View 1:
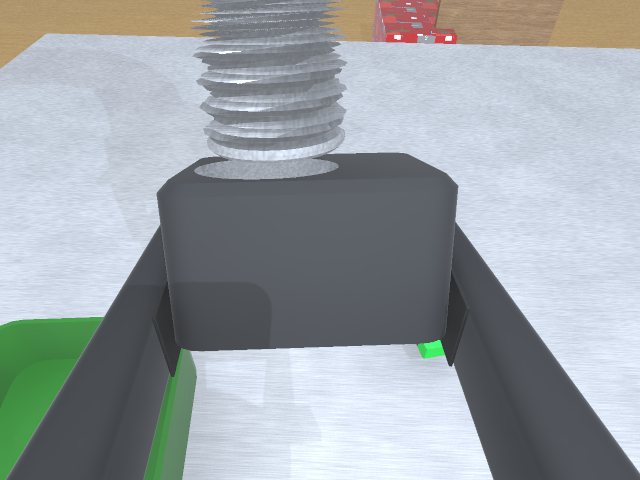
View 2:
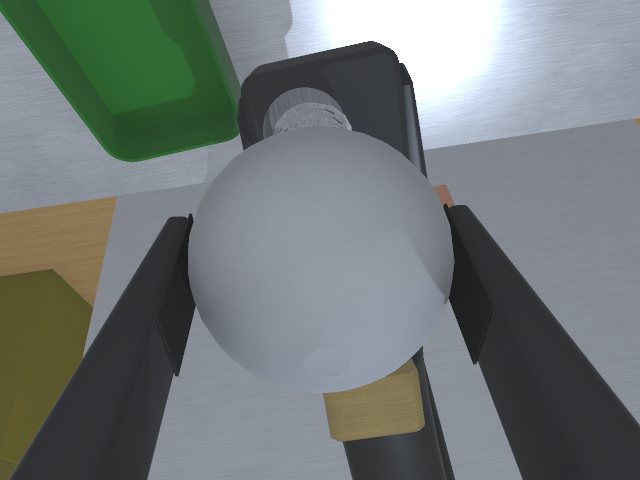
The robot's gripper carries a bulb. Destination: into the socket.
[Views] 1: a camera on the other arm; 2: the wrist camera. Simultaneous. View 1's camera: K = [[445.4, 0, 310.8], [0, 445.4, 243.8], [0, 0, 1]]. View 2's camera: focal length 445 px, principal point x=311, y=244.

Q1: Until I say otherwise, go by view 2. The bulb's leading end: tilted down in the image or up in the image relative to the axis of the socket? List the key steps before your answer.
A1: Leading end at x=312, y=139
50 mm back along its center line: x=318, y=234
If it were straight, that would be at x=313, y=199
The difference has a component of 37.2 px down in the image
At about 4.1 px/mm, that's 37.2 / 4.1 = 9.1 mm
Its back end leans asin(9.1 / 50) = 10° that way, so its leading end points up in the image
Answer: up
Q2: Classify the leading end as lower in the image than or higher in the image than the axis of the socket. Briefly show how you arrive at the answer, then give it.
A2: Leading end at x=312, y=139, socket at x=305, y=131
Gap along the axis ≈ 4.7 mm
Pushed straight in, it lands at x=312, y=136
Its miss has a component of 4.5 px down in the image
Scale that way ≈ 3.08 px/mm
Offset = 4.5 / 3.08 = 1.5 mm
Answer: lower
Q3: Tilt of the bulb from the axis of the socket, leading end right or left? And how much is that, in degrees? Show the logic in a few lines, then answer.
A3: Leading end at x=312, y=139
50 mm back along its center line: x=318, y=234
If it were straight, that would be at x=313, y=199
The difference has a component of 4.8 px right
At about 4.49 px/mm, that's 4.8 / 4.49 = 1.1 mm
Its back end leans asin(1.1 / 50) = 1° that way, so its leading end points left
Answer: left, 1°
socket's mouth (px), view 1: x=267, y=166
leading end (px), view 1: x=276, y=142
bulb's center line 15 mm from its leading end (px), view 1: x=270, y=55
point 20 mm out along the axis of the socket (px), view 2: x=304, y=148
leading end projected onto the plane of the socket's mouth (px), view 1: x=277, y=168
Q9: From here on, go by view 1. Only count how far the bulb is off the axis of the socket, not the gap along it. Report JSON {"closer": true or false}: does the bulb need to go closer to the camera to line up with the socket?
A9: {"closer": false}
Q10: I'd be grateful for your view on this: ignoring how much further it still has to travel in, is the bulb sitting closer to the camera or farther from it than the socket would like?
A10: closer
